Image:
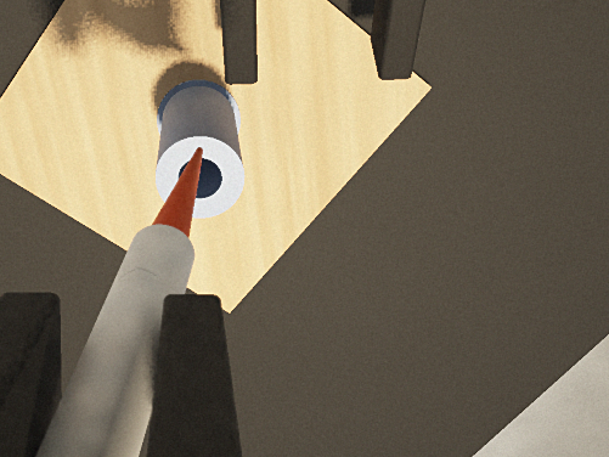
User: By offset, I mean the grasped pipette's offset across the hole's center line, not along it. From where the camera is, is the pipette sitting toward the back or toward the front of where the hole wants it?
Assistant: front
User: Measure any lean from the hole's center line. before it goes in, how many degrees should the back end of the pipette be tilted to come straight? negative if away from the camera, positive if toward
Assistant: +3°
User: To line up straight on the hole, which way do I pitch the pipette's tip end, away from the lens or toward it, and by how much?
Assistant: Away from the lens, 3°
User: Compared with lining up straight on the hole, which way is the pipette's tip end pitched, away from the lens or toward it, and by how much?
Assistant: Toward the lens, 3°
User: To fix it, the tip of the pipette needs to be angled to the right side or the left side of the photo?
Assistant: It needs to be angled to the left side.
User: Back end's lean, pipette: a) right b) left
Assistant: b
